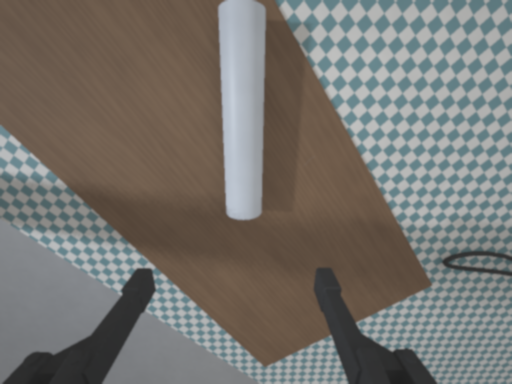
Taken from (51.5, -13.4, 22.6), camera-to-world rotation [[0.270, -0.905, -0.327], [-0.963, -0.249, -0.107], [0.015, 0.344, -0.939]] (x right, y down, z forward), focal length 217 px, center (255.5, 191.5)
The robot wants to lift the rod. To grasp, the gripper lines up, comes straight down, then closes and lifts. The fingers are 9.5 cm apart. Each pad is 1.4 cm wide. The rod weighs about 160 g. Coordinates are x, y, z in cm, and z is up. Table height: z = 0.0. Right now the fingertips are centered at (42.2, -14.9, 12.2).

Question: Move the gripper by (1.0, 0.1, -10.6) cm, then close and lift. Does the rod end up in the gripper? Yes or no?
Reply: Yes

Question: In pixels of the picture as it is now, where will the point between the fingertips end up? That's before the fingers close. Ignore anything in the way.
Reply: (243, 197)

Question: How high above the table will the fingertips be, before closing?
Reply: 1.7 cm

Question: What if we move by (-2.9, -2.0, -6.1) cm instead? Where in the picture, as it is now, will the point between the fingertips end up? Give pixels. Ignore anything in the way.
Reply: (253, 260)

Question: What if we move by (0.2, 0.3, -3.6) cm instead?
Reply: (235, 241)

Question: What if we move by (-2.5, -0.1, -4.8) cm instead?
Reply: (232, 261)

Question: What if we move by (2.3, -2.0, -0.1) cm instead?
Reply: (279, 254)
